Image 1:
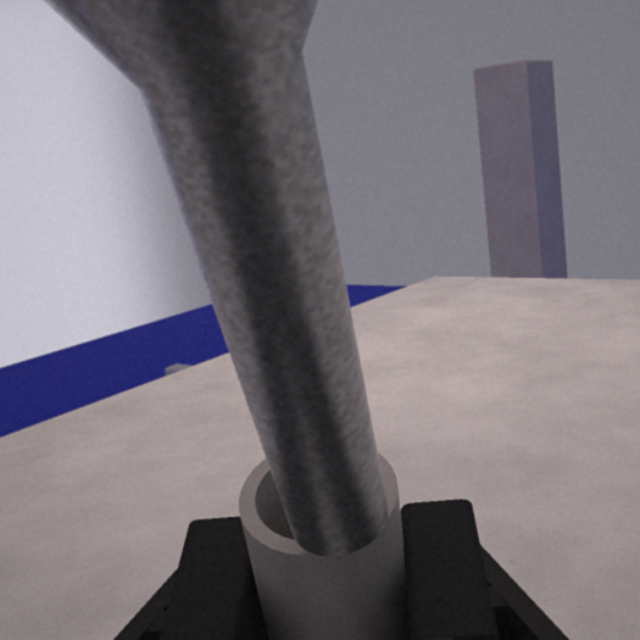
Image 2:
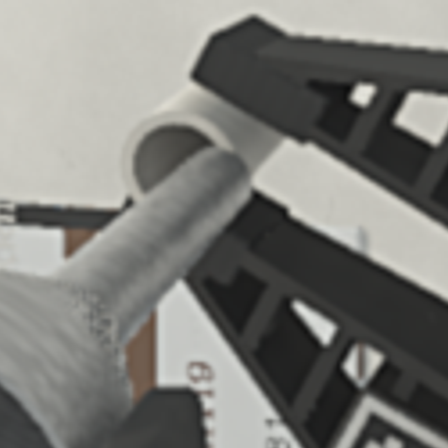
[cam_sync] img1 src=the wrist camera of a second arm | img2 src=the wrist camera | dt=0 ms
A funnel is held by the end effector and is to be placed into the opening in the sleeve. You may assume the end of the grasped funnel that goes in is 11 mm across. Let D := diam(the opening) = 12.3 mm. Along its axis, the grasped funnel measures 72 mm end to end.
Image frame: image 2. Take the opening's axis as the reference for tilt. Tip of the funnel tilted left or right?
Right

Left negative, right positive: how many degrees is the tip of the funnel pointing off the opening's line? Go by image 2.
4°

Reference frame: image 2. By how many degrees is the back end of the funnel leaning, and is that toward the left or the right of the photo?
4°, toward the left.

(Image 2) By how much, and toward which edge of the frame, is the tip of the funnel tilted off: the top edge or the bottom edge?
4° toward the top edge

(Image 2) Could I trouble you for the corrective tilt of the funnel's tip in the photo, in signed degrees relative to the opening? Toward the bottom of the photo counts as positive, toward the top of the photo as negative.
+4°

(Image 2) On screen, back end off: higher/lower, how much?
Lower, 4°

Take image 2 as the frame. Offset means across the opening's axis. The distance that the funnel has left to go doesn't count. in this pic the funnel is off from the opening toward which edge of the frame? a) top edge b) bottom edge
b

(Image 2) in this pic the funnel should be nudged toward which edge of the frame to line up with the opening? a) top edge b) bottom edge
a

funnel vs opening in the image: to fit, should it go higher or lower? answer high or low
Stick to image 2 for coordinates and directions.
high

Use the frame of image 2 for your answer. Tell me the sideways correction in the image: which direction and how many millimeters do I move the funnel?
Left, 6.1 mm

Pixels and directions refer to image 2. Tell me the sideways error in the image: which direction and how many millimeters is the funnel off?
Right, 6.1 mm

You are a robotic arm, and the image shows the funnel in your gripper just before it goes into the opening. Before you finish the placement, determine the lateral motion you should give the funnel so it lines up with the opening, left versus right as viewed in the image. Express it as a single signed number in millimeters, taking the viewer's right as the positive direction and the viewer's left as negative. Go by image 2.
-6.1 mm
